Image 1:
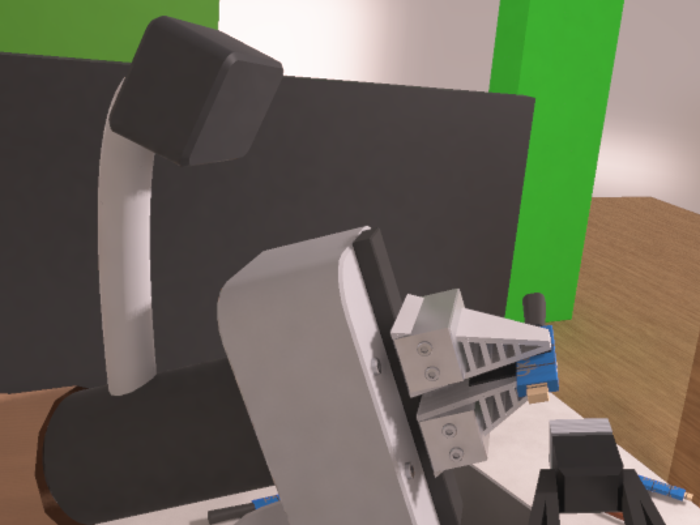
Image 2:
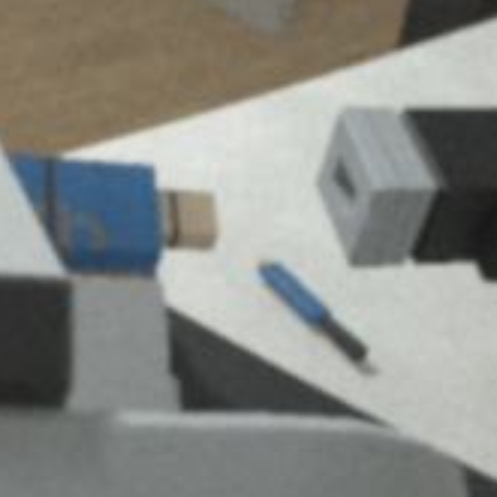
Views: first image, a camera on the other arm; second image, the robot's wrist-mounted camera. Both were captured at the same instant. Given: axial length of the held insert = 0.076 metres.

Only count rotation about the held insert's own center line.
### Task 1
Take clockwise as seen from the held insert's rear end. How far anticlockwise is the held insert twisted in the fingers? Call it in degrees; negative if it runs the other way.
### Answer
+4
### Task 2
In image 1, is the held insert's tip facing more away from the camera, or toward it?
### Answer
Toward
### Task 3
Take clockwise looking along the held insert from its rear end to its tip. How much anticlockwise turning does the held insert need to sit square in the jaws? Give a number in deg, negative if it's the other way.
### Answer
-4
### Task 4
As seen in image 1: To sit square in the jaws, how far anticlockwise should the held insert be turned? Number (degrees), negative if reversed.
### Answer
+4
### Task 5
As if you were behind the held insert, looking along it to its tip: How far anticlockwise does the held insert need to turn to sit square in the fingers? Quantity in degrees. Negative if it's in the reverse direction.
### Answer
-4
